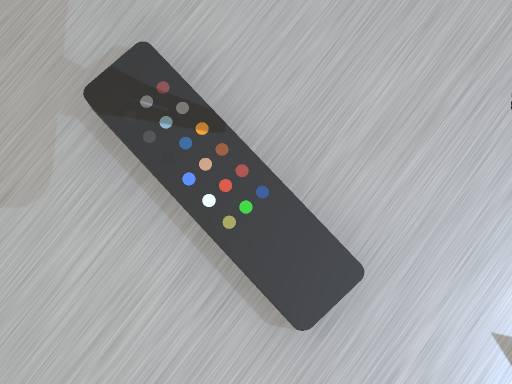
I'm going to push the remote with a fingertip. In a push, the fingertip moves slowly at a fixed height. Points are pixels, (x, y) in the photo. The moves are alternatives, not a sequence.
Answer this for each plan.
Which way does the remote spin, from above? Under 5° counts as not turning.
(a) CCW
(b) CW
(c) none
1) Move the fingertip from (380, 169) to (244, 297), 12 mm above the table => b
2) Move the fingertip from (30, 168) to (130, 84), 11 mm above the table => b
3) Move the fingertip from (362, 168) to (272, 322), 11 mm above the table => b
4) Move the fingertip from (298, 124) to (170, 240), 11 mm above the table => b
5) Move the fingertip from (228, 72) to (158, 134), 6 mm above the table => a
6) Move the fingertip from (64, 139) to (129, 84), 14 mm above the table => b
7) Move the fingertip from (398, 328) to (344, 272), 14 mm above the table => c
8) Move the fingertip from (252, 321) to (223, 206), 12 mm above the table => a
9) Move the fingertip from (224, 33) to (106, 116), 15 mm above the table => a
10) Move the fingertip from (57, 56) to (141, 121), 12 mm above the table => c
